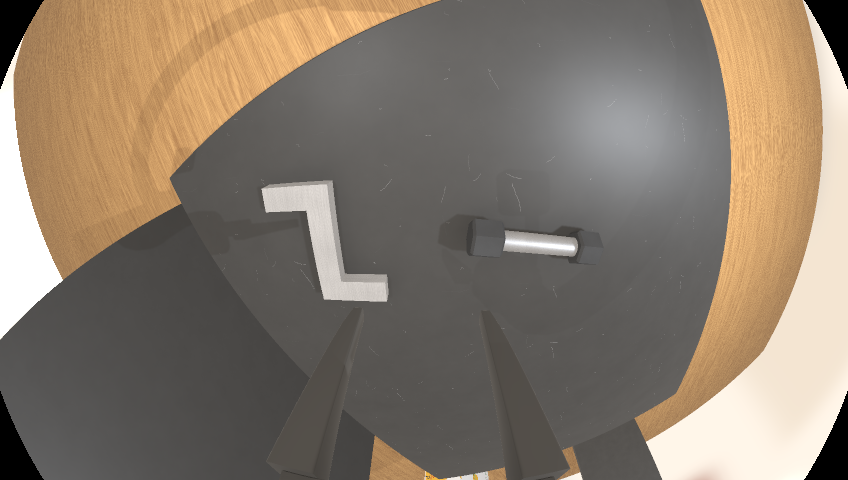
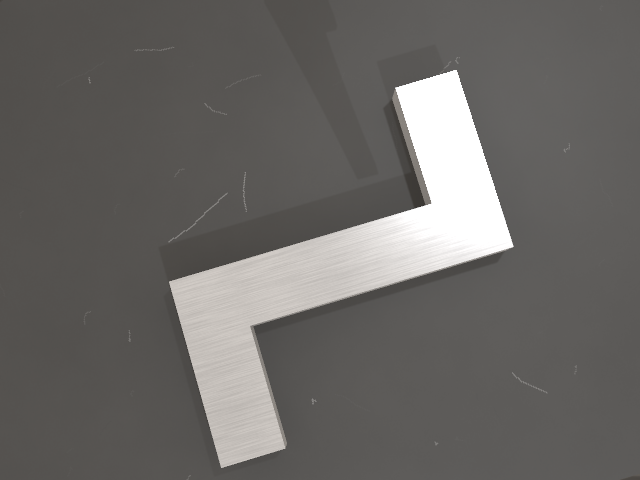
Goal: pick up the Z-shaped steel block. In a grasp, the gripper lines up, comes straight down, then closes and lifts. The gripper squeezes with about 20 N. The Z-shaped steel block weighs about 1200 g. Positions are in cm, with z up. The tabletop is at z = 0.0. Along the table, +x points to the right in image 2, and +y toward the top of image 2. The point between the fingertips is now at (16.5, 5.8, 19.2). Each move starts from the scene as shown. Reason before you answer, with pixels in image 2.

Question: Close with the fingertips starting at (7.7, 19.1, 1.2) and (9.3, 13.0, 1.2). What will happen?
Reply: Open fingertips: (323, 202) and (359, 332)
Their height above the table: 1.2 cm
Way in: clear.
The fingers overlap it by 0.8 cm from their tips.
Width at the pads: 2.9 cm
Once gripped, the pads press on it head-on.
Weight: about 1200 g
Center of mass: (341, 265), 0.1 cm horizontally from the middle of where it's gripped
The pads can hold that.
Answer: It's held firmly, and lifts cleanly.

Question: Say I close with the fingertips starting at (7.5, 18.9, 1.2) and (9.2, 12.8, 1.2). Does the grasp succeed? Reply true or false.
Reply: Open fingertips: (320, 207) and (355, 337)
Their height above the table: 1.2 cm
Way in: clear.
The fingers overlap it by 0.8 cm from their tips.
Width at the pads: 3.0 cm
Once gripped, the pads press on it head-on.
Weight: about 1200 g
Center of mass: (341, 265), 0.3 cm horizontally from the middle of where it's gripped
The pads can hold that.
Answer: true
